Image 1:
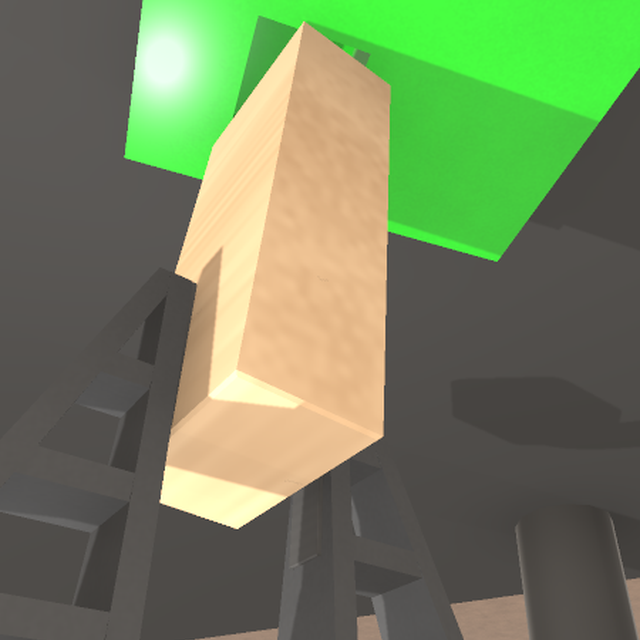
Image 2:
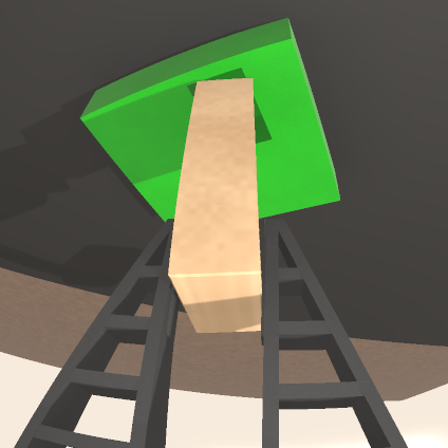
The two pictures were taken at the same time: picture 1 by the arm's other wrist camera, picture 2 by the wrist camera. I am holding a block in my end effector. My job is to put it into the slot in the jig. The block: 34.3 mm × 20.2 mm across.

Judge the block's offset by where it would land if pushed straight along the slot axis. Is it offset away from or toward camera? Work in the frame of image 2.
Away

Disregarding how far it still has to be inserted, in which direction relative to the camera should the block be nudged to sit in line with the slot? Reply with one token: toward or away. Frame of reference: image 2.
toward

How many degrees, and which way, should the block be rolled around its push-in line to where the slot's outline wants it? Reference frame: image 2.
18° counterclockwise.

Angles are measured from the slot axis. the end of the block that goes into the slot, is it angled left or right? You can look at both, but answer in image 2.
left

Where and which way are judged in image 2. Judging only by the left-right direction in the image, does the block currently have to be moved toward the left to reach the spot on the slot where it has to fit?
No
